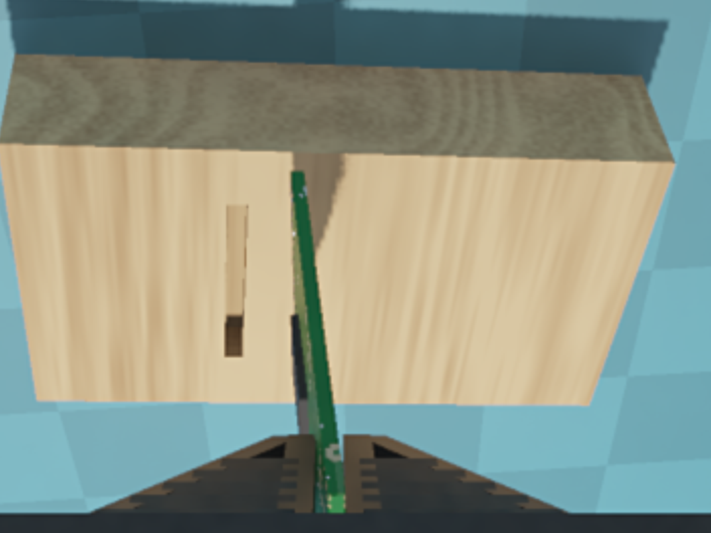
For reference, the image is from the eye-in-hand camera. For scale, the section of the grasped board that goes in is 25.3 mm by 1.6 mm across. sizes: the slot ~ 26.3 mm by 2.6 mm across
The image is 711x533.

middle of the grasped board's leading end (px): (298, 254)
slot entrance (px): (235, 286)
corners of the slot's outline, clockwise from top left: (226, 204), (248, 205), (242, 357), (224, 357)
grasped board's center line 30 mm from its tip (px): (322, 452)
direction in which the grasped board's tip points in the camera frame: [-0.10, -0.78, 0.62]
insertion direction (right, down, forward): [-0.06, -0.76, 0.65]
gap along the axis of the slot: 6.1 mm
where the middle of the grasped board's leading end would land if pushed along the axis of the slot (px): (296, 221)
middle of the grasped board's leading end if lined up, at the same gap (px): (235, 319)
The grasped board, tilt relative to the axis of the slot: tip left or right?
left
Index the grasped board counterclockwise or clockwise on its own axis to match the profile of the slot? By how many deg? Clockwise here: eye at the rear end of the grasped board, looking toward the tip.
clockwise, 4.4°
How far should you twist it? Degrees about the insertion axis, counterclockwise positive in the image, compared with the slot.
-4.4
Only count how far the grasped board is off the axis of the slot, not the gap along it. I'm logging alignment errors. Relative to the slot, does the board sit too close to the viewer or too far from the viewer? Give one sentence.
It sits too close to the viewer.
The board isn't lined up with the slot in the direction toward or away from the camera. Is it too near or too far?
Too near
